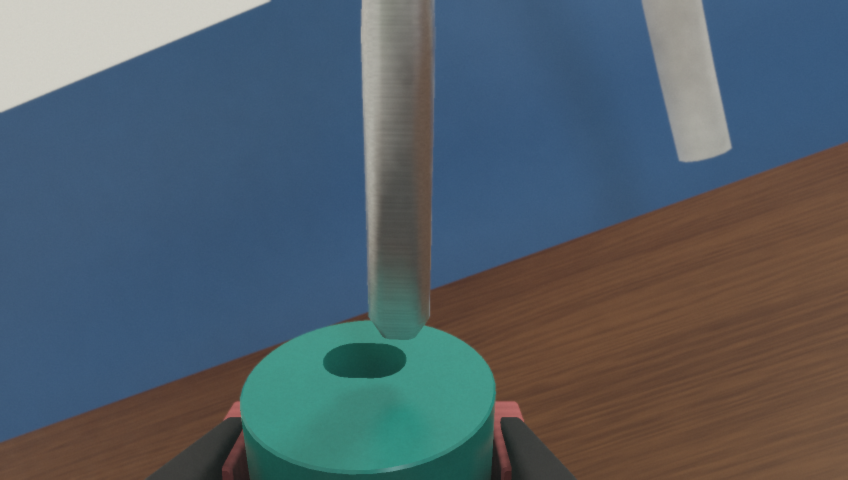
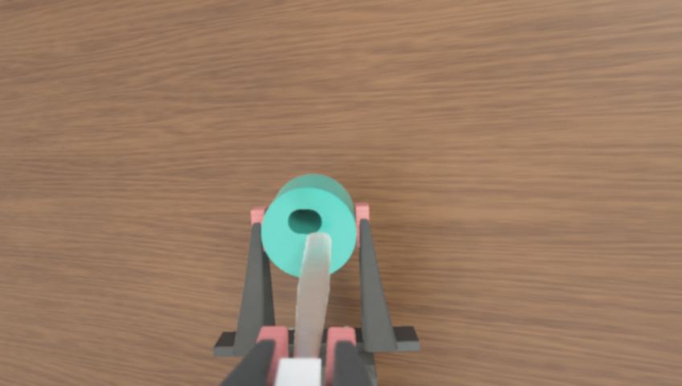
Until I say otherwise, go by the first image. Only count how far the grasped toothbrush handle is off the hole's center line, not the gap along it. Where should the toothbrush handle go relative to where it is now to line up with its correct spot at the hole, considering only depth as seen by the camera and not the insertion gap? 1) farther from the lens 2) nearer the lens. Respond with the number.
1

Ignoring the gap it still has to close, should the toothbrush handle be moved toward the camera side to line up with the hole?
No

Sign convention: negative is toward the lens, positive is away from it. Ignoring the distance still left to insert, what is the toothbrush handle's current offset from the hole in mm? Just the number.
-5.8

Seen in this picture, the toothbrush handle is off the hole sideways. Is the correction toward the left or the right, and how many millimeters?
Toward the left, 6.9 mm

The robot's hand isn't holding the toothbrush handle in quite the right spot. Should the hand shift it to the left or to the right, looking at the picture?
It should shift it to the left.

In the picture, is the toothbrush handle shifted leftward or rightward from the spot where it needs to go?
It's shifted rightward.
